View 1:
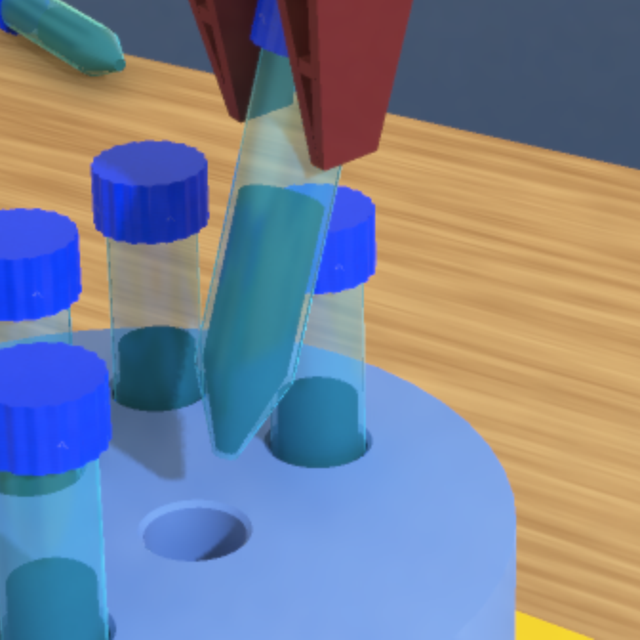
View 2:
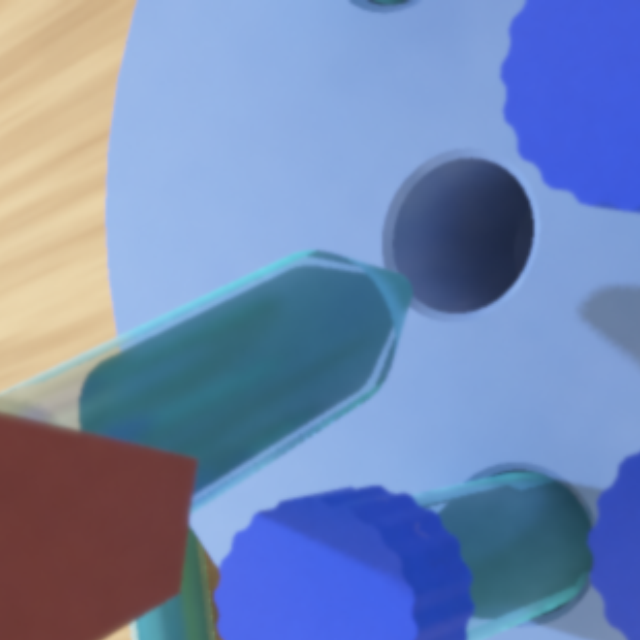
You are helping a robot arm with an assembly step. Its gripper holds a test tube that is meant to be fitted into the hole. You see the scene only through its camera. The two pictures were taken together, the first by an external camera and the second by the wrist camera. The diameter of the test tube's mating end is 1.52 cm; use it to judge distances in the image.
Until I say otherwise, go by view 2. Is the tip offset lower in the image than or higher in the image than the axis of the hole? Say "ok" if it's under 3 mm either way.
Lower

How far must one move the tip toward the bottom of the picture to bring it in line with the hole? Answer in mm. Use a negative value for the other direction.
-5.6

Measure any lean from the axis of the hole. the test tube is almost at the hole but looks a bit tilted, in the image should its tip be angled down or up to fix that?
its tip should be angled down.
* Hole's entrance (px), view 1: [194, 529]
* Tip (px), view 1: [225, 454]
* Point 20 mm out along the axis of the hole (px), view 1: [190, 412]
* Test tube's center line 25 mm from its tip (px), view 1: [259, 298]
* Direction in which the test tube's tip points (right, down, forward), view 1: [-0.20, 0.96, 0.21]
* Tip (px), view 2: [395, 291]
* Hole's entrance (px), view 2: [457, 236]
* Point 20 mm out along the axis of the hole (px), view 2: [360, 228]
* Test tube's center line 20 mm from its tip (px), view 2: [283, 353]
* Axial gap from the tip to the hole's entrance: 11.2 mm
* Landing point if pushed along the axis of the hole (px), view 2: [446, 291]
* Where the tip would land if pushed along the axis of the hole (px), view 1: [227, 519]
